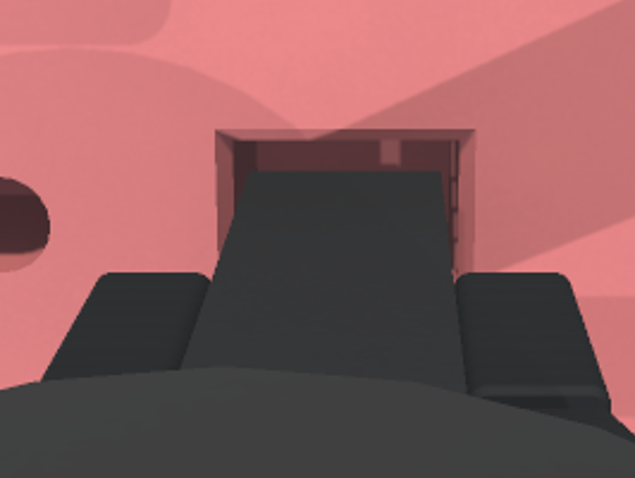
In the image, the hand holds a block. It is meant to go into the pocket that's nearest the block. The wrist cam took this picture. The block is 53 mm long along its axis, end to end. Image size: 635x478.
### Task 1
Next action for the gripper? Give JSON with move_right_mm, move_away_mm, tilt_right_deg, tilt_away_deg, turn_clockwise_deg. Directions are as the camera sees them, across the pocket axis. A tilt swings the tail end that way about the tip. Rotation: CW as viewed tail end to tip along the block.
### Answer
{"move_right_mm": 0.0, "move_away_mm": -1.0, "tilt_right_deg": 0, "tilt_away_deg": 0, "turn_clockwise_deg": 0}
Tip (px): (345, 233)
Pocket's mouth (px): (345, 225)
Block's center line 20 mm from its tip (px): (338, 308)
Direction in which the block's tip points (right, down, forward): [0.00, -0.20, 0.98]
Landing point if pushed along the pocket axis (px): (345, 233)
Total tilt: 0°
